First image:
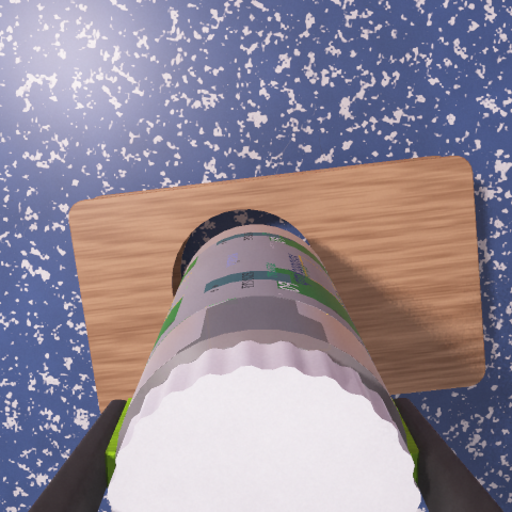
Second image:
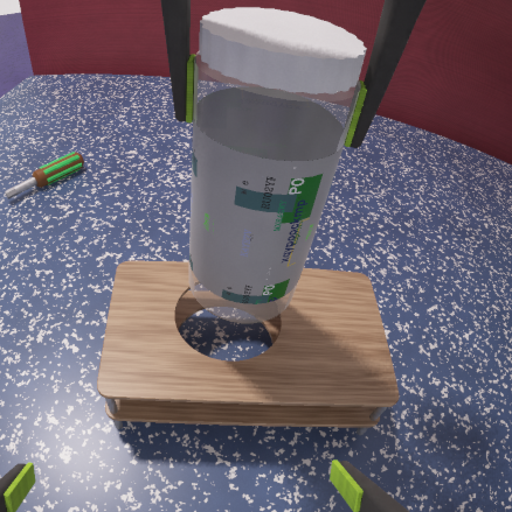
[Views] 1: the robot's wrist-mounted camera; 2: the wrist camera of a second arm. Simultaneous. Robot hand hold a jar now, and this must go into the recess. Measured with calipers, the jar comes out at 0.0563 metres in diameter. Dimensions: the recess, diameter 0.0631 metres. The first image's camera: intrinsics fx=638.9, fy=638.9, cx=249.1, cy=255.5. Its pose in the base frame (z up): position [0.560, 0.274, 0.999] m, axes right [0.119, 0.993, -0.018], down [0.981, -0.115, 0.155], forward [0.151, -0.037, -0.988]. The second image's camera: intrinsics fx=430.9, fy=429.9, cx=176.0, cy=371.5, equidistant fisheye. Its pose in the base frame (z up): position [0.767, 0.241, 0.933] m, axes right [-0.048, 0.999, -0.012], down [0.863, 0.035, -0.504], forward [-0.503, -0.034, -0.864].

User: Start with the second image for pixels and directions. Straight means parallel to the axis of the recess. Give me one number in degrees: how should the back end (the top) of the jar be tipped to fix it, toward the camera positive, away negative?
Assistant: -3°
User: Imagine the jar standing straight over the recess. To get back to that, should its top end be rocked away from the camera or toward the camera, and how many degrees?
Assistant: Away from the camera, 3 degrees.
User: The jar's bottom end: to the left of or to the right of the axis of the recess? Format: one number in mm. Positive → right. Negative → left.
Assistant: +4.3
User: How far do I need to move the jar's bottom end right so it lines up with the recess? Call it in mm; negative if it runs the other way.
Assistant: -4.3
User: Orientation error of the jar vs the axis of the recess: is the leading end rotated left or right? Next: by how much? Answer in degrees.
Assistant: 1 degree left
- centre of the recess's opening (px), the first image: (246, 283)
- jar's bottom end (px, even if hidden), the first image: (255, 297)
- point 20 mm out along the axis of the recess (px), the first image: (244, 293)
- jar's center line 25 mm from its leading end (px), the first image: (256, 317)
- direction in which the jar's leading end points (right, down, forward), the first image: [0.00, -0.21, 0.98]
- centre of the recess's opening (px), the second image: (228, 315)
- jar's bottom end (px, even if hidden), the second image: (241, 281)
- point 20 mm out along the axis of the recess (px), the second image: (231, 292)
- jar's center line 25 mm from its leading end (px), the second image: (247, 249)
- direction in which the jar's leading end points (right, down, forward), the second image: [0.00, 0.45, 0.89]
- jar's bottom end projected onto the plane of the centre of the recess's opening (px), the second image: (236, 315)
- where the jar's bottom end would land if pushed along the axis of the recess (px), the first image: (256, 282)
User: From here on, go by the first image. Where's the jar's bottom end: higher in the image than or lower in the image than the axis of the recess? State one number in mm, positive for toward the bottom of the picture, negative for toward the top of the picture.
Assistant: -0.7
